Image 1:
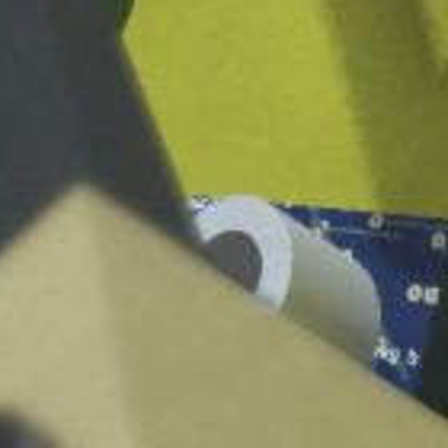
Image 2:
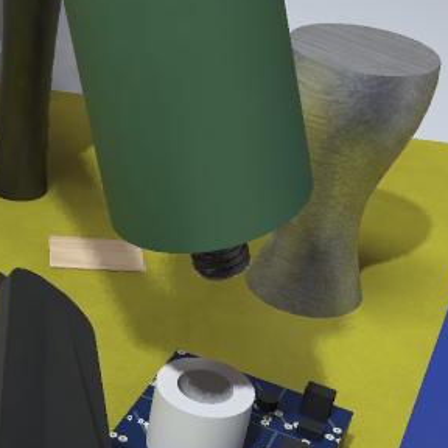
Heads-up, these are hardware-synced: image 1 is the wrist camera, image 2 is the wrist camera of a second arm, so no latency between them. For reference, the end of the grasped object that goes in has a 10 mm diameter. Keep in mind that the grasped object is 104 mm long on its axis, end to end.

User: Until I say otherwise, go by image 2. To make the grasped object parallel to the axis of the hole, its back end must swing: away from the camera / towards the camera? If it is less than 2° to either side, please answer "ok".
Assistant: Away
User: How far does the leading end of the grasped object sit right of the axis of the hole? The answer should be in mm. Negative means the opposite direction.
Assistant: -1.4
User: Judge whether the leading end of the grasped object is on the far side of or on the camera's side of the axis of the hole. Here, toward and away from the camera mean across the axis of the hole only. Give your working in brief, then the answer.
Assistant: Image 2: tip at (222, 265), hole at (205, 386)
Image 1: tip at (45, 92), hole at (223, 277)
Let g be the gap along the axis, d the offset away from image 2's camera, and s the offset to the right in image 2
s ≈ -1.4 mm
In image 2 it looks 21.0 mm out along the axis: 0.81 g + 0.59 d = 21.0
In image 1 it looks 24.4 mm out along the axis: 0.74 g - 0.35 d + 0.57 s = 24.4
Solving: g = 30.9 mm, d = -6.8 mm
Final answer: Camera's side
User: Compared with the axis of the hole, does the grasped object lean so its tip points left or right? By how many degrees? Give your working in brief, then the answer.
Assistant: Tip at (222, 265)
30 mm back along its center line: (192, 107)
If it were straight, that would be at (255, 100)
The difference has a component of 59.8 px left
At about 6.44 px/mm, that's 59.8 / 6.44 = 9.3 mm
Its back end leans asin(9.3 / 30) = 18° that way, so its tip points right
Final answer: 18° right
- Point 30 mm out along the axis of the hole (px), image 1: (31, 156)
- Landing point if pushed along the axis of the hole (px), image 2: (193, 405)
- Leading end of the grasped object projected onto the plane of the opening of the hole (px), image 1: (238, 217)
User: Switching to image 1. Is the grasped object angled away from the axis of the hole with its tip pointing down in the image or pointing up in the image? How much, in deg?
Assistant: 14° down
